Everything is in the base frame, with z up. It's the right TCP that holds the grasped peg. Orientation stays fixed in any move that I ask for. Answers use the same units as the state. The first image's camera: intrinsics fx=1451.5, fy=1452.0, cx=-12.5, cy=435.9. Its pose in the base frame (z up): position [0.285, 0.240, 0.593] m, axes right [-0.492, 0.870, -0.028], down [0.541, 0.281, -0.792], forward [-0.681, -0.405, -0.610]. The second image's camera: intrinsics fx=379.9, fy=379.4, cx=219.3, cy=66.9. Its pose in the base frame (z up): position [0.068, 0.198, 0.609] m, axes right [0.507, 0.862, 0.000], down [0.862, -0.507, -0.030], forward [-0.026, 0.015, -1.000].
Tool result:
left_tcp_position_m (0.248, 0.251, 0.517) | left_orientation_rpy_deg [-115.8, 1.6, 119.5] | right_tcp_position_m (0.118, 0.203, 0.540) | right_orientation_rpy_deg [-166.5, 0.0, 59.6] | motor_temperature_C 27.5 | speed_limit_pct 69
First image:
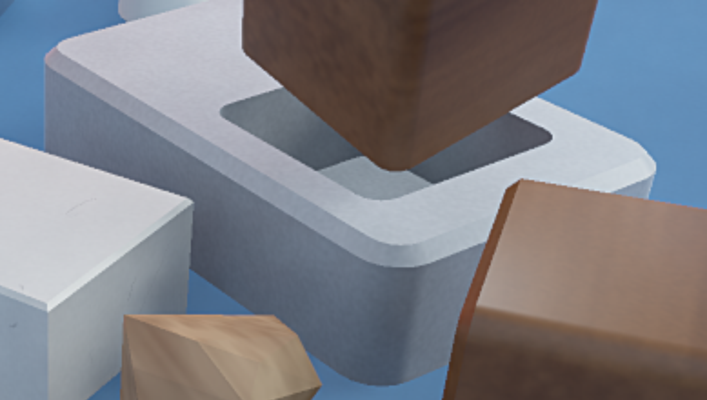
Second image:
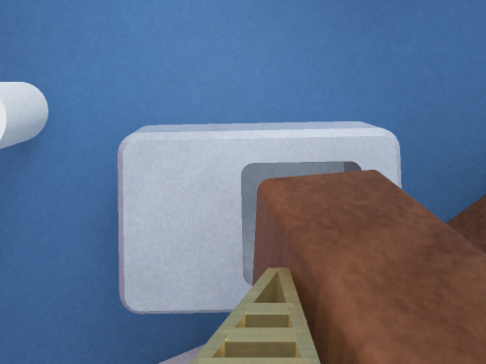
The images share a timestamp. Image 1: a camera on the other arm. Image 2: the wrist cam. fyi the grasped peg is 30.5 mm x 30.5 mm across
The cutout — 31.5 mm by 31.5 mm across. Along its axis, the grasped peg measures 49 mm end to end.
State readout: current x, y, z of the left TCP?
(0.248, 0.251, 0.517)
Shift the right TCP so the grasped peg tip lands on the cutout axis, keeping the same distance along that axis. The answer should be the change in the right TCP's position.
(0.001, -0.002, 0.000)
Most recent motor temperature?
27.5 C
